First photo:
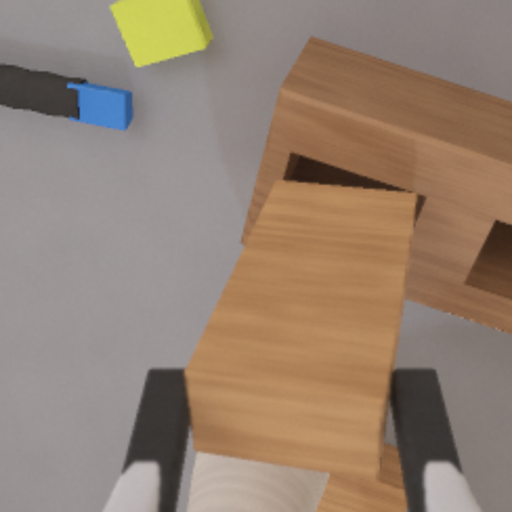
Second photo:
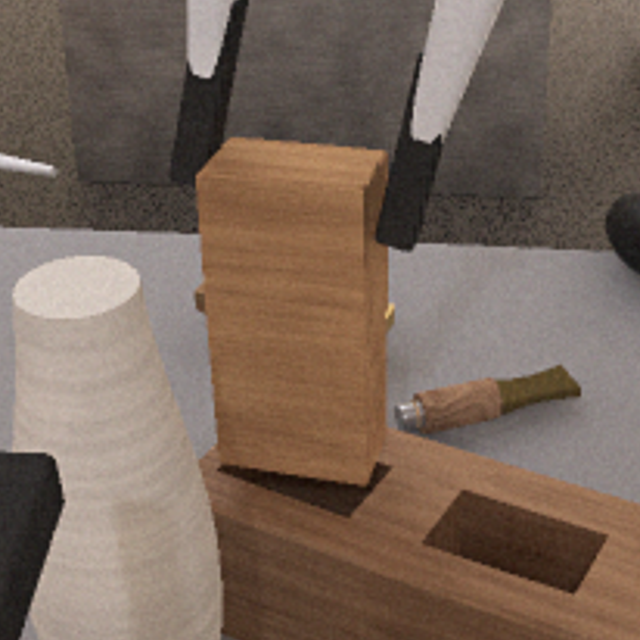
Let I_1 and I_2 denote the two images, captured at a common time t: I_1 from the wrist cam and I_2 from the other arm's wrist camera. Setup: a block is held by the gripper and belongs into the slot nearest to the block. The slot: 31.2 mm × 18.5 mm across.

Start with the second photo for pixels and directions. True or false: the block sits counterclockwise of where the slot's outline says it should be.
True.

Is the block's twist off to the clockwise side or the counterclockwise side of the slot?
counterclockwise

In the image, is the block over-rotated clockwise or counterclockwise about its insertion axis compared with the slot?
counterclockwise
